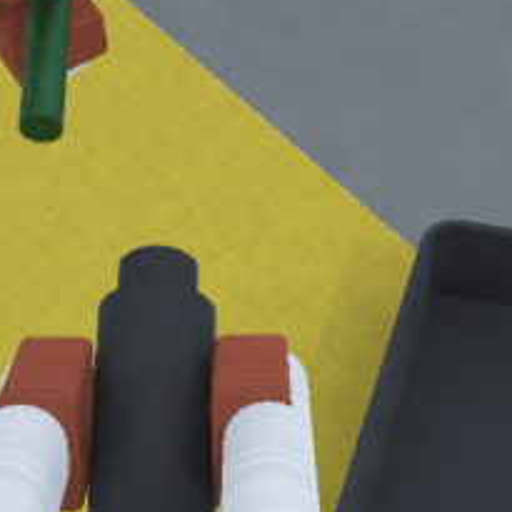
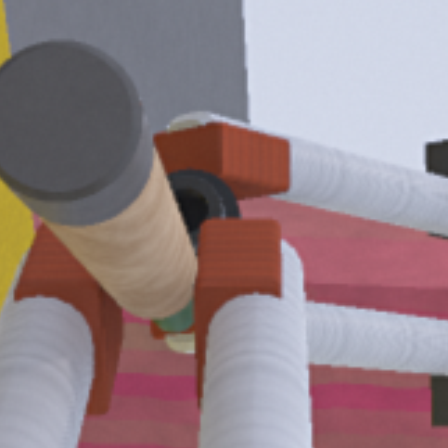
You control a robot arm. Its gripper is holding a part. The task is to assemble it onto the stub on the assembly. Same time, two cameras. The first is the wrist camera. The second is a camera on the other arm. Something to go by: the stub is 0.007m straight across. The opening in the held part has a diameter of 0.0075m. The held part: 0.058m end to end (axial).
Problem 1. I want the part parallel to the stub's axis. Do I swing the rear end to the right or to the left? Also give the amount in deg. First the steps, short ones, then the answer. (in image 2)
Leading end at (185, 210)
20 mm back along its center line: (195, 230)
If it were straight, that would be at (192, 230)
The difference has a component of 2.8 px to the right
At about 5.68 px/mm, that's 2.8 / 5.68 = 0.5 mm
Its rear end leans asin(0.5 / 20) = 1° that way, so its leading end points to the left
Answer: Left, 1°

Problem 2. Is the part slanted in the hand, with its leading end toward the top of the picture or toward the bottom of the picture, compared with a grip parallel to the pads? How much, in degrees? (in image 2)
0°

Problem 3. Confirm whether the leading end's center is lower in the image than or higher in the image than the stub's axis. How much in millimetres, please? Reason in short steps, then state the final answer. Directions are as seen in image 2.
Leading end at (185, 210), stub at (174, 308)
Gap along the axis ≈ 26.0 mm
Pushed straight on, it lands at (174, 178)
Its miss has a component of 130.2 px toward the top of the picture
Scale that way ≈ 6.82 px/mm
Offset = 130.2 / 6.82 = 19.1 mm
Answer: Higher, 19.1 mm

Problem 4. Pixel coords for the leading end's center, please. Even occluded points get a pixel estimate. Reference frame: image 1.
(158, 267)

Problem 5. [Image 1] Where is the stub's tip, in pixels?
(40, 129)

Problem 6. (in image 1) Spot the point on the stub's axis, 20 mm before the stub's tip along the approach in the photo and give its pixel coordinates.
(32, 234)

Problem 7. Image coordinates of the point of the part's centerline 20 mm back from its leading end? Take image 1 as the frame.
(155, 384)

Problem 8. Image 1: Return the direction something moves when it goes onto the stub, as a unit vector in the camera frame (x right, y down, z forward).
[-0.02, -0.89, 0.46]

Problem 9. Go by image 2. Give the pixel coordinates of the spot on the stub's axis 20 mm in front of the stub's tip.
(183, 323)

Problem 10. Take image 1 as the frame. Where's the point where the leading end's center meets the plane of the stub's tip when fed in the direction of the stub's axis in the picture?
(162, 127)

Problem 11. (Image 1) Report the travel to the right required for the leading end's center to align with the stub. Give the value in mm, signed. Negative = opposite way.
-18.9

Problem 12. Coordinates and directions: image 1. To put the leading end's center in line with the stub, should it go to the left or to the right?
Left
